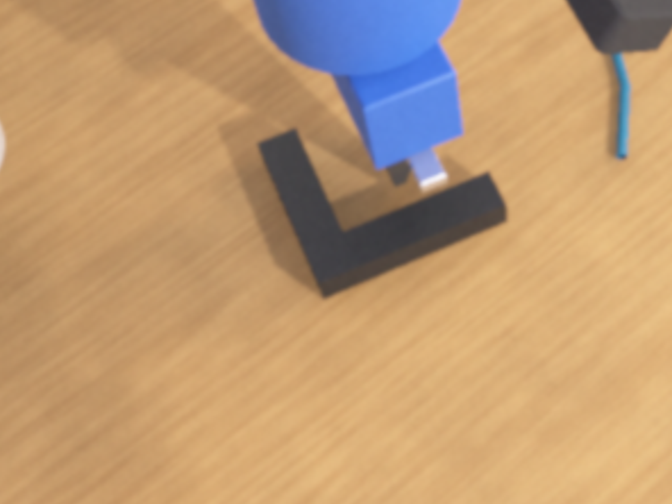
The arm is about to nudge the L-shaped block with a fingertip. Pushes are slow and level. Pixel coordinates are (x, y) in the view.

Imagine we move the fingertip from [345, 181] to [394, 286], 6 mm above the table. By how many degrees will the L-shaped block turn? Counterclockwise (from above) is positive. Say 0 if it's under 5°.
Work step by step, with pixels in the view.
In the view, it goes mostly down.
The center of mass is at [364, 218].
The push's line passes through the center of mass.
Pushing down, through the center of mass, slides it with almost no turn.
Answer: 0
